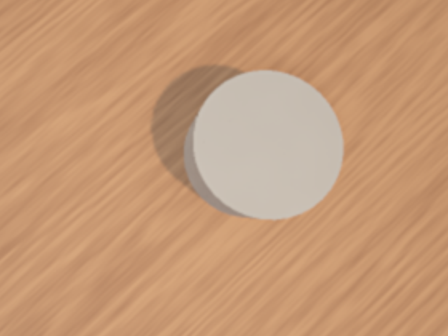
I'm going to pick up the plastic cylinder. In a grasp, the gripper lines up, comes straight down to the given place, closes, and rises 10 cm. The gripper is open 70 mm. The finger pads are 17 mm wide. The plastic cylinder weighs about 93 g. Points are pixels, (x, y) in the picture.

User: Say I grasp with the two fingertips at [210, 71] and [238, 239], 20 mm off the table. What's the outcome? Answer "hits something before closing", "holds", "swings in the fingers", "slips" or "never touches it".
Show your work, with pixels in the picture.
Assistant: Way in: clear.
The fingers overlap it by 23 mm from their tips.
Width at the pads: 53 mm
Once gripped, the pads press on it about 10° from head-on.
Weight: about 93 g
Center of mass: [255, 149], 13 mm horizontally from the middle of where it's gripped
The pads can hold that.
Answer: holds
